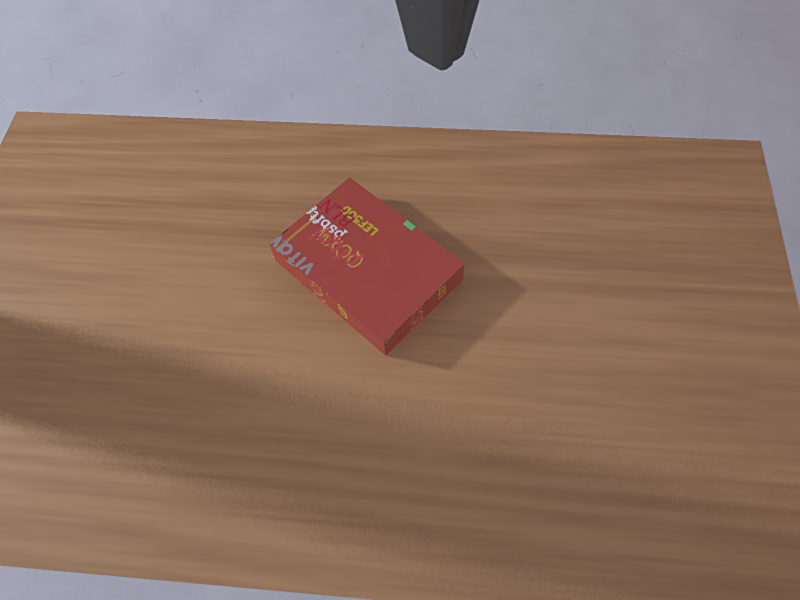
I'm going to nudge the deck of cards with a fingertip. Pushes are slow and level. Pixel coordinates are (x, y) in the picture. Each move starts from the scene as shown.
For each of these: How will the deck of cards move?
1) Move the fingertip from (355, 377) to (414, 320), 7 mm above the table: It slides, and turns counterclockwise by about 25° (seen from above).
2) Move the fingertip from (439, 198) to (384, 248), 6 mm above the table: It slides along with almost no turn.
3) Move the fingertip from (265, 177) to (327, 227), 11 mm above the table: It slides along with almost no turn.
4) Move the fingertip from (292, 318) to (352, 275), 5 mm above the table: It slides along with almost no turn.
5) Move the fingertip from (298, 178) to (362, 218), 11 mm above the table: It slides, and turns clockwise by about 15° (seen from above).
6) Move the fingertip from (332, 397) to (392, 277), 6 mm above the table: It slides, and turns counterclockwise by about 25° (seen from above).
